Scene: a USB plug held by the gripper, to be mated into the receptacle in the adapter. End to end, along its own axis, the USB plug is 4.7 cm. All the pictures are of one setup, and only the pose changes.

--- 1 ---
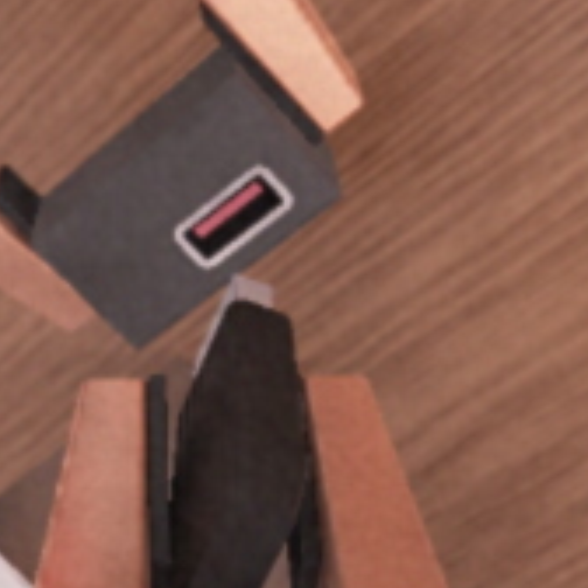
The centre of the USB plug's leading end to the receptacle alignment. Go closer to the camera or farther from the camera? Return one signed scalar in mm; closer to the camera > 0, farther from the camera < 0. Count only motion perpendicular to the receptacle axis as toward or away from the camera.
+5.1
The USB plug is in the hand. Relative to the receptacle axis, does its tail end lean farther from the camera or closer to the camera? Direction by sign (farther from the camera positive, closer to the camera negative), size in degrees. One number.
-5
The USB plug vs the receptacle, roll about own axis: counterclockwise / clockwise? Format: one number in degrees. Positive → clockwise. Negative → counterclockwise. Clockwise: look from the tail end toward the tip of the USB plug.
-28
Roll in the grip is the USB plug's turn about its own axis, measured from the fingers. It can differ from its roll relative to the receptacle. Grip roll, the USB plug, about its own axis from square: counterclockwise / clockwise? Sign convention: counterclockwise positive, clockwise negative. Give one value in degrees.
-21
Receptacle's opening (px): (232, 218)

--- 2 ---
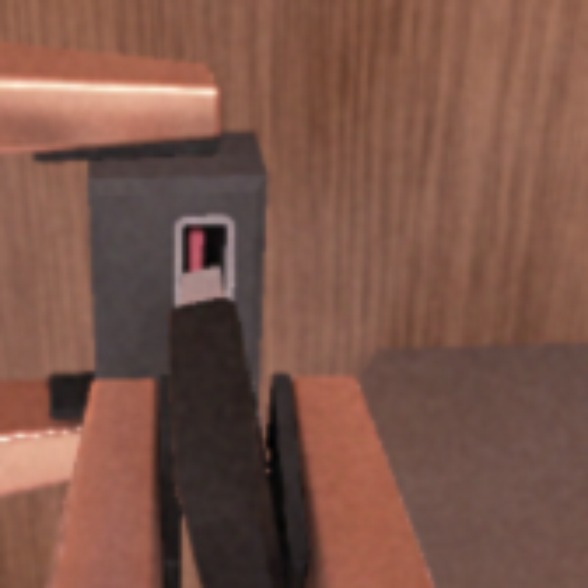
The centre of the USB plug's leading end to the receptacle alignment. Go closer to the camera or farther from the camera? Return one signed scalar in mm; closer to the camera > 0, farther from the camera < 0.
+1.9
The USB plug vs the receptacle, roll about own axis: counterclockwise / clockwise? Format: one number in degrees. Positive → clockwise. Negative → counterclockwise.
-12
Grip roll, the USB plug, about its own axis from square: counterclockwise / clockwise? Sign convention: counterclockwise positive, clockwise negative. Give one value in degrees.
+12
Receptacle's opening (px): (204, 273)

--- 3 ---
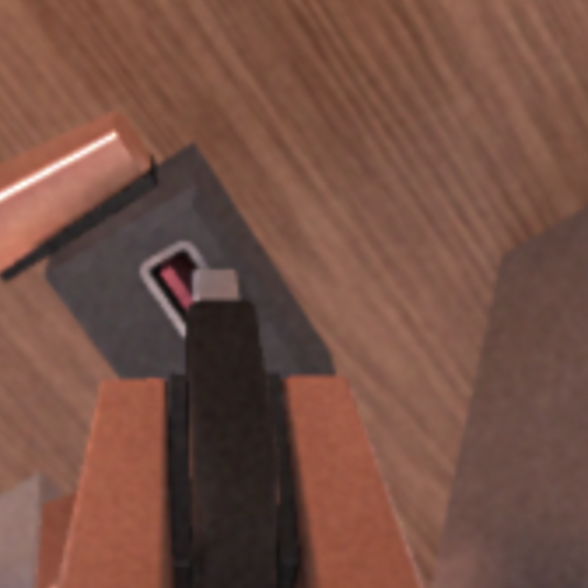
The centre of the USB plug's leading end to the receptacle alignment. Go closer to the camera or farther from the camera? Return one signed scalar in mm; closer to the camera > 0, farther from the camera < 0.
+1.1
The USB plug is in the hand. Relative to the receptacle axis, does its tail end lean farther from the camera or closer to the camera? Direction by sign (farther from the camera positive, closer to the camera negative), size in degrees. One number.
+2
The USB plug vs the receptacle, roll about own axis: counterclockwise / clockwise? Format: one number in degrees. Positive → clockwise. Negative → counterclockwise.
+32
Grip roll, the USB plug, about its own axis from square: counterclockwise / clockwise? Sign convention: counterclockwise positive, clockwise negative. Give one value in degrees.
0
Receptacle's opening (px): (195, 301)

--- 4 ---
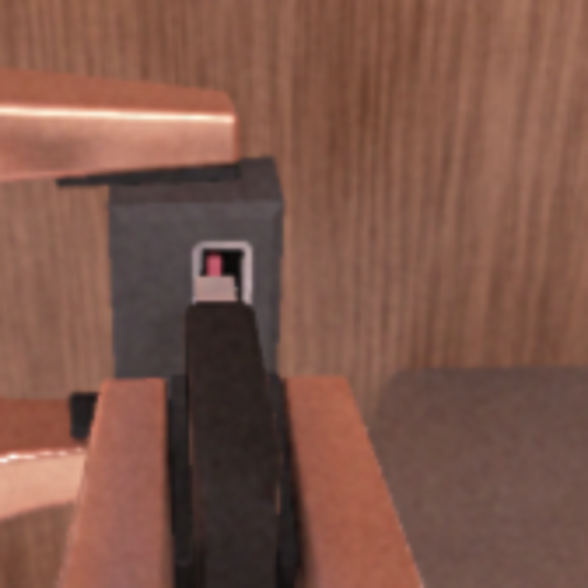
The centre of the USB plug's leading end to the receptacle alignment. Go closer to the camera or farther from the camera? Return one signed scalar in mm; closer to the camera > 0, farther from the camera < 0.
-0.7
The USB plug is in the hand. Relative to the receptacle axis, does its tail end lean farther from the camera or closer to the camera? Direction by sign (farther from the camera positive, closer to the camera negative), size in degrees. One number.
-2
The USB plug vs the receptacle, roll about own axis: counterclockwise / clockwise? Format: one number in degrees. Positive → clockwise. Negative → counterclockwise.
0
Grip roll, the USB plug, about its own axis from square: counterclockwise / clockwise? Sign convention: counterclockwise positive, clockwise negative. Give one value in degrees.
0
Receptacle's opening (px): (221, 296)

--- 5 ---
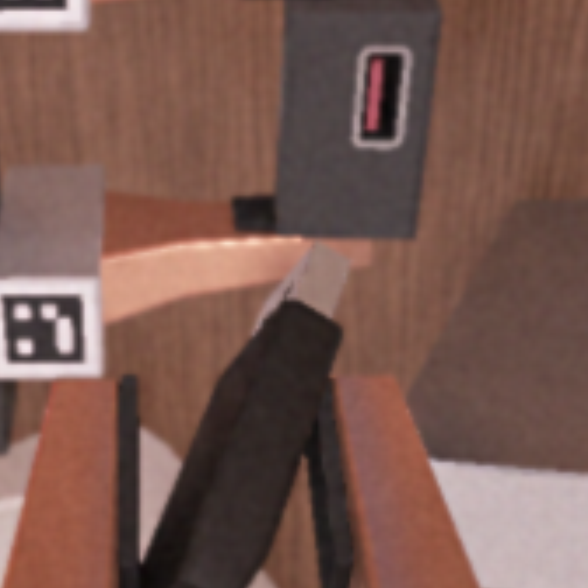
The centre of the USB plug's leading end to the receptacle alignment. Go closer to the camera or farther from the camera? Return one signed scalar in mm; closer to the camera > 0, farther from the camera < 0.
+1.1
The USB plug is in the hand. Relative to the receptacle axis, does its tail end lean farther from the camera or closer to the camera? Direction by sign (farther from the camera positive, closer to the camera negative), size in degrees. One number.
+8
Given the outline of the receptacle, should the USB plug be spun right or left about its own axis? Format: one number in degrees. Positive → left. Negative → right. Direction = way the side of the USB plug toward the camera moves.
+28
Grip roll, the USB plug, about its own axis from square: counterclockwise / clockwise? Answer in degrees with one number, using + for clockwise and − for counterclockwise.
+25
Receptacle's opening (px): (381, 98)

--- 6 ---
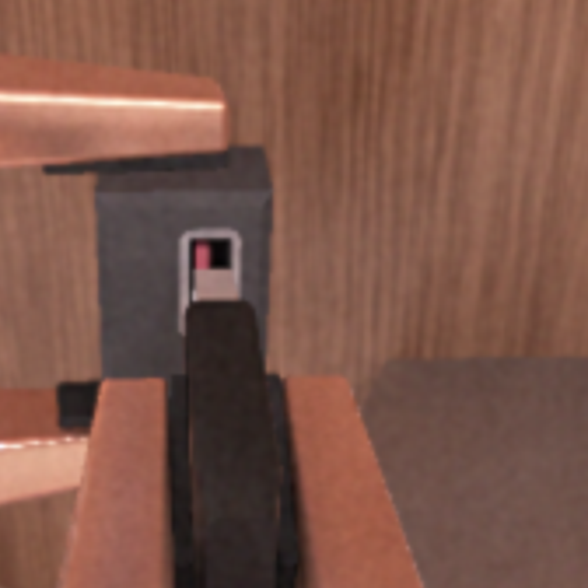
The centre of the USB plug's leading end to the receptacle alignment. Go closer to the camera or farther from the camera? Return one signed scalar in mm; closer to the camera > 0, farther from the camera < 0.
0.0
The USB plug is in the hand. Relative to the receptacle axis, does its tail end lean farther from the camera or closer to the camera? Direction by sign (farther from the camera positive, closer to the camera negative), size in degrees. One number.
0
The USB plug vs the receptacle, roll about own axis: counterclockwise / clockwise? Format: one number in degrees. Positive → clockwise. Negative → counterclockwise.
0
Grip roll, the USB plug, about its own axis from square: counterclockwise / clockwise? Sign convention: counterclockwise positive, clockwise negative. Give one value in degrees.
0
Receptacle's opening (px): (209, 286)

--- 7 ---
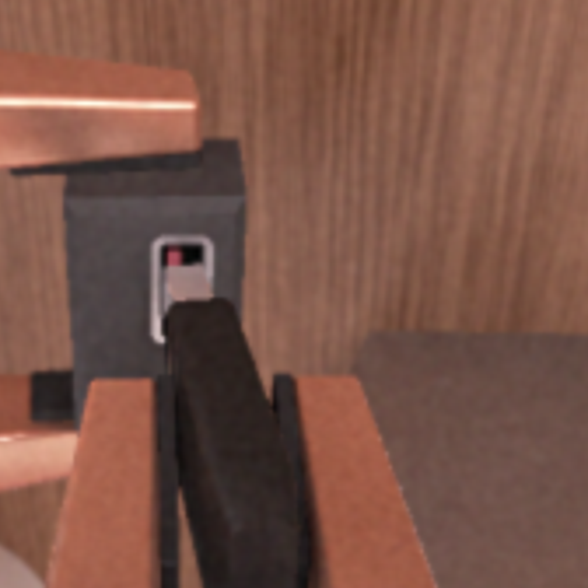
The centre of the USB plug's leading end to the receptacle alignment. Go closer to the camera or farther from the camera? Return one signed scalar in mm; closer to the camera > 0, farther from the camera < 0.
0.0
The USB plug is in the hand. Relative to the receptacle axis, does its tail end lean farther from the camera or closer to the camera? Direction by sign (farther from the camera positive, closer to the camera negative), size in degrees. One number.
-3
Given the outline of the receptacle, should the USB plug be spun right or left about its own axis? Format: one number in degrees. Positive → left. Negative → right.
0
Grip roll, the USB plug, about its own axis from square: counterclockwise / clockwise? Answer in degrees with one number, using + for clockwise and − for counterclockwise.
0
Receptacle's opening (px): (182, 291)

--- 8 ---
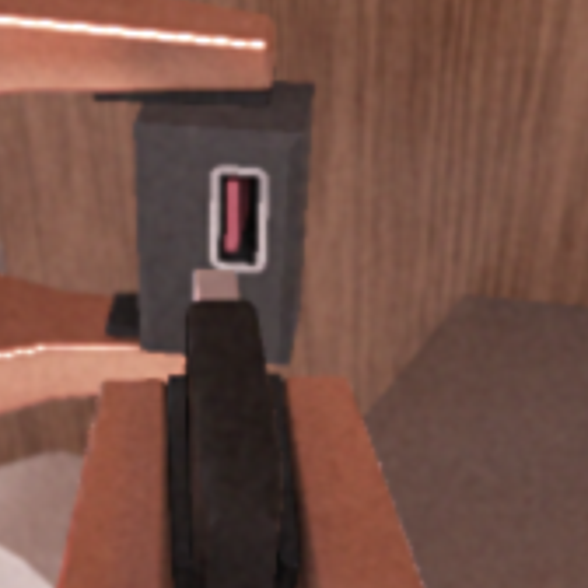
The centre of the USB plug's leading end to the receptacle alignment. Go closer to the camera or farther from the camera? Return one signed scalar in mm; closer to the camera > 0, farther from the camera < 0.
+1.9
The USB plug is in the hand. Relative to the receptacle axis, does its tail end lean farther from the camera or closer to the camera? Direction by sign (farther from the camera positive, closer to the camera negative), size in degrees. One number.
-8
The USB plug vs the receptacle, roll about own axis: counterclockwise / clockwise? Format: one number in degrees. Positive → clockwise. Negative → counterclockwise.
+1
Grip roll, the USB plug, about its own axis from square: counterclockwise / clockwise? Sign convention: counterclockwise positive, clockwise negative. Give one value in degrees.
-1
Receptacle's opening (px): (238, 220)
